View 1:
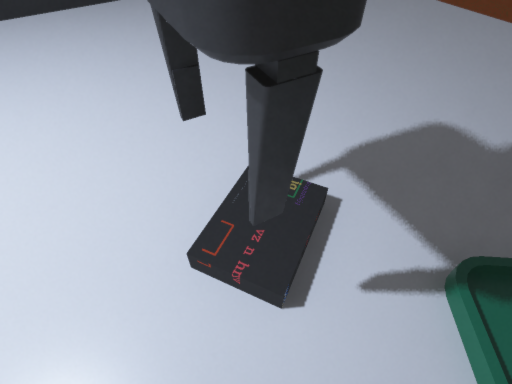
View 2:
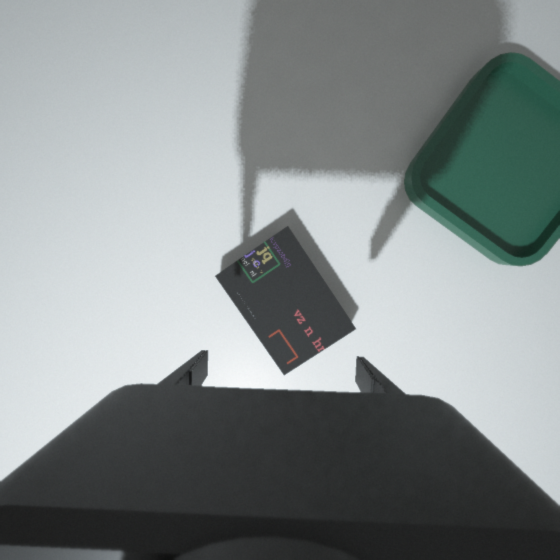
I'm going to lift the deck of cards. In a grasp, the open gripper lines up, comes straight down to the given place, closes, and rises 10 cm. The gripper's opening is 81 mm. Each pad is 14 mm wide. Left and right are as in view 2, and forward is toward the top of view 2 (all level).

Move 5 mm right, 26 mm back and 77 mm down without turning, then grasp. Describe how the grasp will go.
It slips out as the fingers close.
